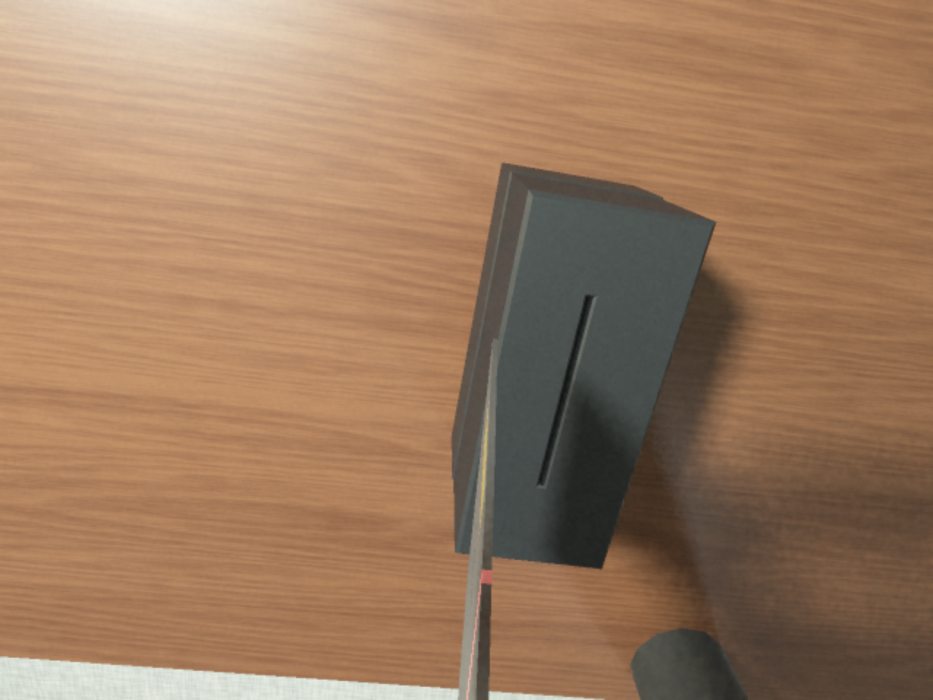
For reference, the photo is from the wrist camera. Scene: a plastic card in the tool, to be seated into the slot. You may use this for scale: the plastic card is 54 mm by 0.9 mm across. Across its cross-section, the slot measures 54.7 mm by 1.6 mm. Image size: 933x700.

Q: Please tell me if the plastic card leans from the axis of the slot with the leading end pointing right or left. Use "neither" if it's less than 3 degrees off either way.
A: right

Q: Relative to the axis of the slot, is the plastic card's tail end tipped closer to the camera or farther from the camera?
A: closer

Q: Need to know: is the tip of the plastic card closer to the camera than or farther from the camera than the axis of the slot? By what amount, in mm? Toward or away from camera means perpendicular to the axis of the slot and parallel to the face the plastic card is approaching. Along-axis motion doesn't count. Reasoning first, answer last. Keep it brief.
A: Leading end at [481, 464], slot at [564, 398]
Gap along the axis ≈ 32.7 mm
Pushed straight in, it lands at [474, 390]
Its miss has a component of 29.0 px closer to the camera
Scale that way ≈ 3.49 px/mm
Offset = 29.0 / 3.49 = 8.3 mm
Answer: closer, 8.3 mm

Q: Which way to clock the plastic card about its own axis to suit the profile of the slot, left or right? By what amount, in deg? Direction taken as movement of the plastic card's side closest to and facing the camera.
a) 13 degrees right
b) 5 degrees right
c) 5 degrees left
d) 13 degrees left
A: b

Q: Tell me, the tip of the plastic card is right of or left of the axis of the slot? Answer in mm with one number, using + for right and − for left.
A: -21.7

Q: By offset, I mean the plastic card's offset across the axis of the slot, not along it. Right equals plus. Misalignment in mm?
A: -21.7 mm

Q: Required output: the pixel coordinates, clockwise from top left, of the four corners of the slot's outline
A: [586, 299], [593, 300], [544, 484], [539, 484]

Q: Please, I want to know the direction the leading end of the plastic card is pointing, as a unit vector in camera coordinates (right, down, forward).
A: [0.06, -0.36, 0.93]

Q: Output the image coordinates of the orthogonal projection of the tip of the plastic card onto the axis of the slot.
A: [594, 473]

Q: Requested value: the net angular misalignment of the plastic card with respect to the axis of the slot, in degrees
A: 5 degrees
